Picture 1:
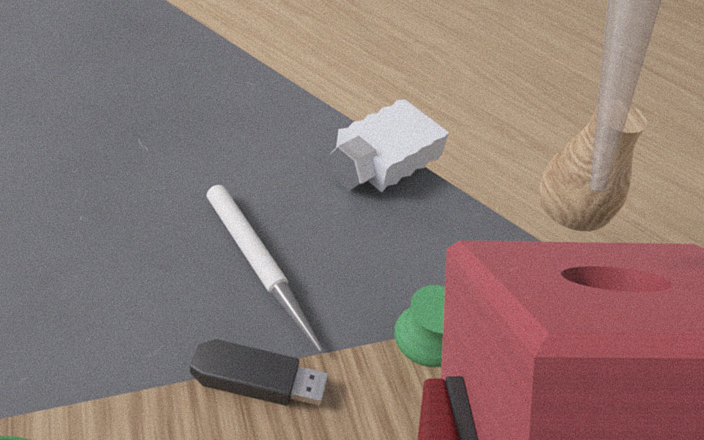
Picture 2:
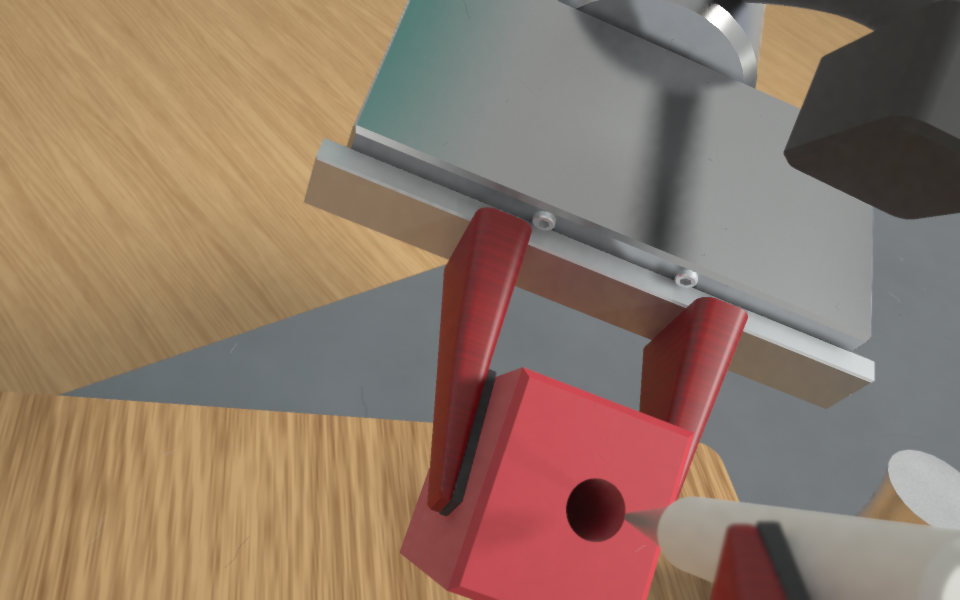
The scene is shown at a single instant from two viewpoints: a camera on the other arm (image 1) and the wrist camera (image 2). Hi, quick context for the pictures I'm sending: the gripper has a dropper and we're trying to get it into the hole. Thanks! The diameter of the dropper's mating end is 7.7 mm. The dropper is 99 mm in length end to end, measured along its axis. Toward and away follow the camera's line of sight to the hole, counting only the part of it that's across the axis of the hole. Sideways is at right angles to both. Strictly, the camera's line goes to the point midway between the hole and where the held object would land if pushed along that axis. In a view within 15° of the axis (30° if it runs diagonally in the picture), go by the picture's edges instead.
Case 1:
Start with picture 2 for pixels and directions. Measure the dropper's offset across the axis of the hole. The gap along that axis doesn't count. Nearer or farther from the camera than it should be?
farther
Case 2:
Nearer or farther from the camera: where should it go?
nearer
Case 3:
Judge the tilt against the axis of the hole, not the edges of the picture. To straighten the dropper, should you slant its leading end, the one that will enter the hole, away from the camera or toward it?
toward
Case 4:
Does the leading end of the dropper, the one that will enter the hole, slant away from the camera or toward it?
away
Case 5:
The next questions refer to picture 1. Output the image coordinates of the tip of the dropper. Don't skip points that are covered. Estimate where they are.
(597, 190)
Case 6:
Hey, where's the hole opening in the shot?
(614, 278)
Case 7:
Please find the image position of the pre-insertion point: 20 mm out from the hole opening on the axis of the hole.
(631, 82)
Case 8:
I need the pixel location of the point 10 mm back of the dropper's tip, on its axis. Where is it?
(616, 92)
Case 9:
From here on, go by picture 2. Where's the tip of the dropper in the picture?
(629, 517)
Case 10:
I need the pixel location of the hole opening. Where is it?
(595, 510)
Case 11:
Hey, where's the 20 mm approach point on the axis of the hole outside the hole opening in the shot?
(638, 517)
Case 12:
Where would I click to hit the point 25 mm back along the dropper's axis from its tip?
(670, 528)
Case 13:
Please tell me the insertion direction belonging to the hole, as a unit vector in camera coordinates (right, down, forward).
[-0.21, 0.16, 0.97]
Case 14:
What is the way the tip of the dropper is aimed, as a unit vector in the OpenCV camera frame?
[-0.07, 0.17, 0.98]
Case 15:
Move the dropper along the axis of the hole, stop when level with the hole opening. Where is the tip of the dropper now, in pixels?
(610, 514)
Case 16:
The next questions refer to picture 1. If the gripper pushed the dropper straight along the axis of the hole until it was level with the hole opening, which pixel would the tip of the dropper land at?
(590, 278)
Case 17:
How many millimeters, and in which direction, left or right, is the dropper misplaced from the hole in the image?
2 mm, left
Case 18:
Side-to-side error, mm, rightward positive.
-2 mm
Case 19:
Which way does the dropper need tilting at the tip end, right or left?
Right
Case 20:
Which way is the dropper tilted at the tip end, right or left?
Left
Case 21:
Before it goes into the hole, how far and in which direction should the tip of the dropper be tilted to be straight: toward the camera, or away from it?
5° away from the camera
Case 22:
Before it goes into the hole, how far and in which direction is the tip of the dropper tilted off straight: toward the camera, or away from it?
5° toward the camera
